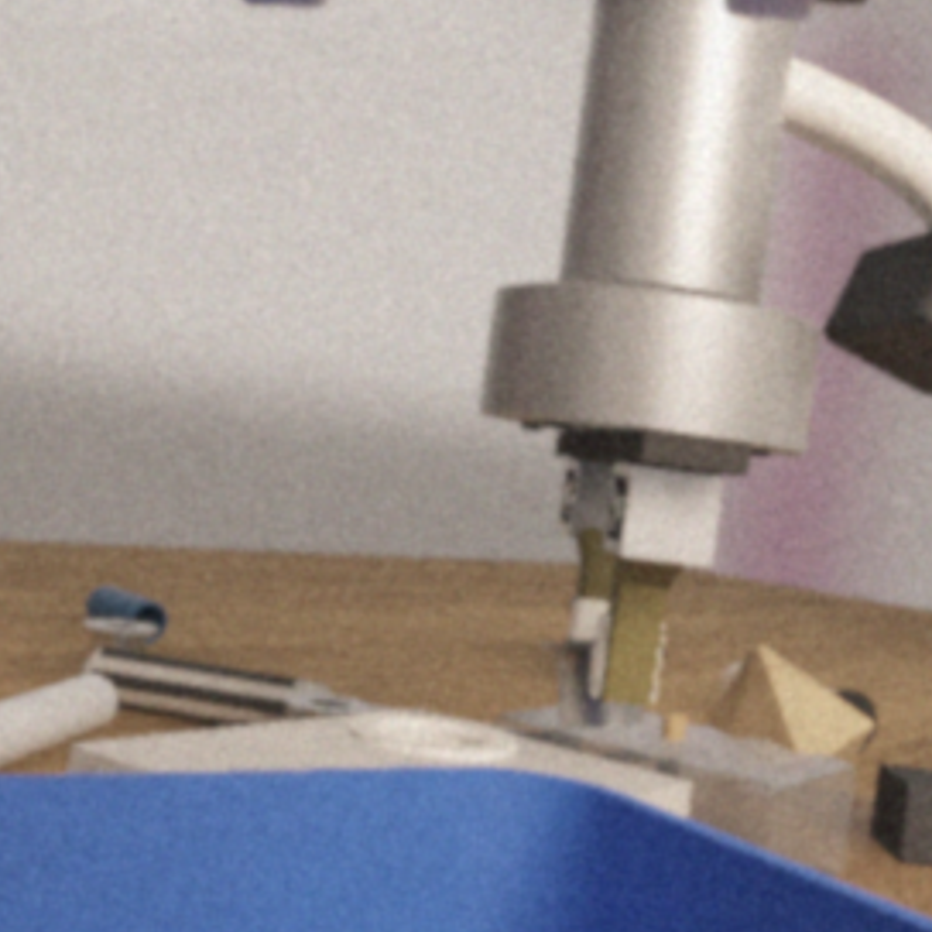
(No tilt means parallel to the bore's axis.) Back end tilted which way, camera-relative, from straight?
Away from the camera.
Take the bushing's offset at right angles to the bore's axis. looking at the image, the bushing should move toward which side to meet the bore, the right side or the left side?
the left side
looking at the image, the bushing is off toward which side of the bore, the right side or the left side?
the right side
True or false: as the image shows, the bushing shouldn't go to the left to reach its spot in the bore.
False
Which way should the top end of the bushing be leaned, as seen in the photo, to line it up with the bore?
Right
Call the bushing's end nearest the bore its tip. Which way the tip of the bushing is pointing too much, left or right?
It points too much to the right.
